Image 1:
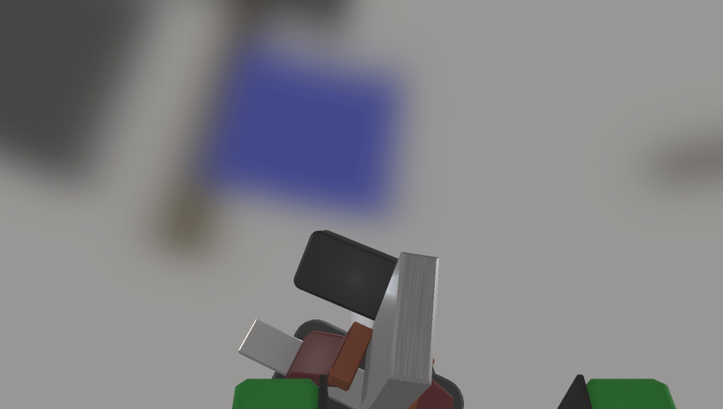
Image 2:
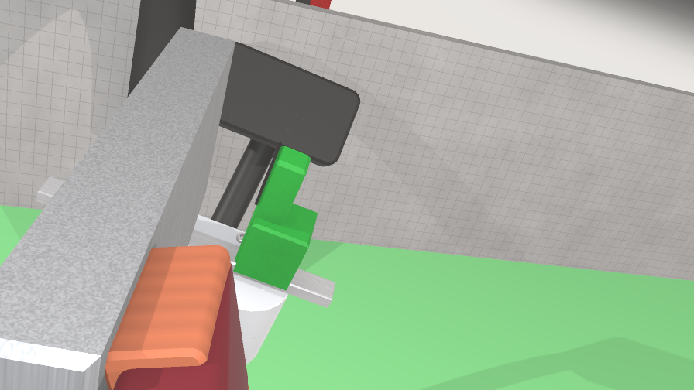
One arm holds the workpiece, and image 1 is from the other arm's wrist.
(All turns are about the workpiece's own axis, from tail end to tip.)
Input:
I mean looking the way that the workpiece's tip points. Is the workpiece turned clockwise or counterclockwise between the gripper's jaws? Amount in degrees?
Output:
17° clockwise
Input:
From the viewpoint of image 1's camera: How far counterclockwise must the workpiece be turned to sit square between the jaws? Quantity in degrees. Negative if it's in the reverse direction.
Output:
-17
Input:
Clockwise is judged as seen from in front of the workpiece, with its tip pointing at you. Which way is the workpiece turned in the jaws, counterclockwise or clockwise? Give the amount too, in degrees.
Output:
17° counterclockwise
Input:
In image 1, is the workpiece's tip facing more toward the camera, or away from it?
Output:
Toward
